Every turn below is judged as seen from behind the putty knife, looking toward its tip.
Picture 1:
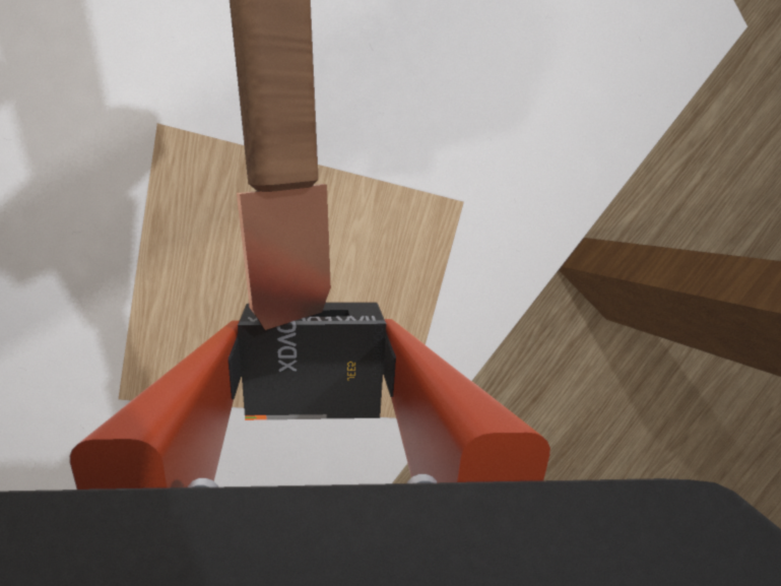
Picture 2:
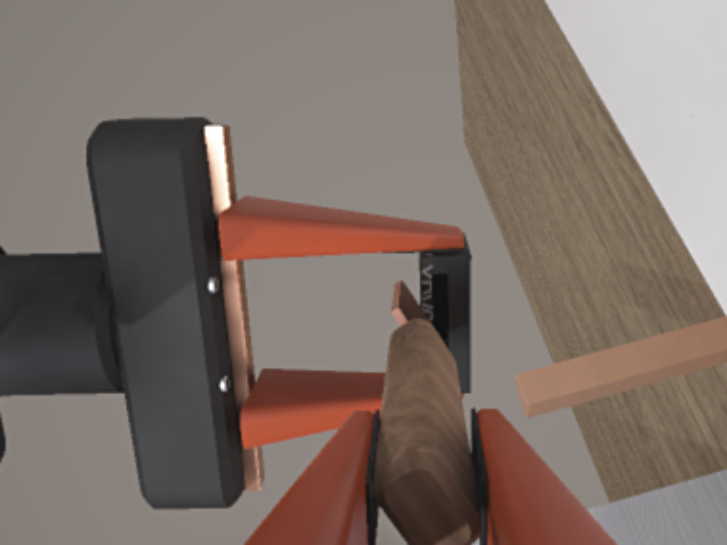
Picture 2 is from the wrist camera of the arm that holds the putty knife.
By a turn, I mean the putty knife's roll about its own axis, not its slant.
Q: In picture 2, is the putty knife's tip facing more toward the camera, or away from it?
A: away
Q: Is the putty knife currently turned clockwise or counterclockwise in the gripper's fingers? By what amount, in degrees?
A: counterclockwise, 31°
